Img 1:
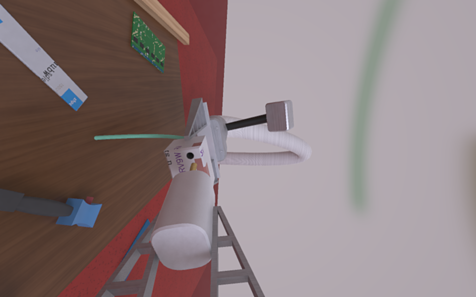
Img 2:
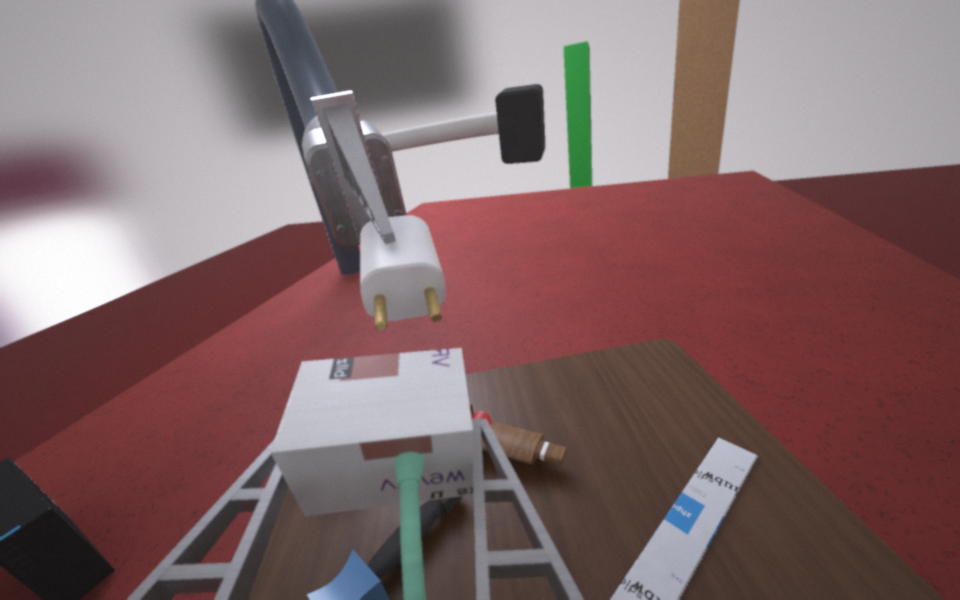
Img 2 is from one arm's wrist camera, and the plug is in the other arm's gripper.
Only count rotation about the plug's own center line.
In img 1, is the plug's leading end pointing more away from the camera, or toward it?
Away
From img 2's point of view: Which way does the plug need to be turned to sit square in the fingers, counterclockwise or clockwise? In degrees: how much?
Counterclockwise, 5.8°
